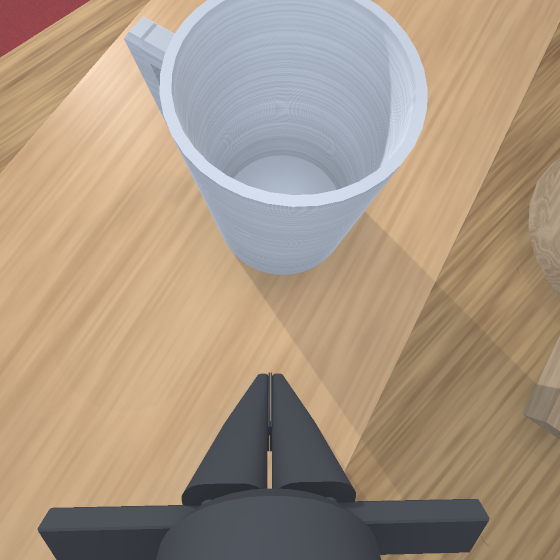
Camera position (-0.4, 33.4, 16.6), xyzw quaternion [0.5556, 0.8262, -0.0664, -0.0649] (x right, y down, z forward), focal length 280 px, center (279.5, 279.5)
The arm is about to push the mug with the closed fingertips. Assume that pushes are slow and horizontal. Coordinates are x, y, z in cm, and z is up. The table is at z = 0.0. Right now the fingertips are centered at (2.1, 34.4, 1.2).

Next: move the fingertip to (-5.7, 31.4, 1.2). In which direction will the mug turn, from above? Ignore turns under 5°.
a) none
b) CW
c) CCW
a

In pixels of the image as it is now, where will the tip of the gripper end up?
(273, 232)

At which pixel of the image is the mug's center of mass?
(275, 171)

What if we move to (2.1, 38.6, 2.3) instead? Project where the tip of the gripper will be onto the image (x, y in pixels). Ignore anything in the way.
(350, 421)
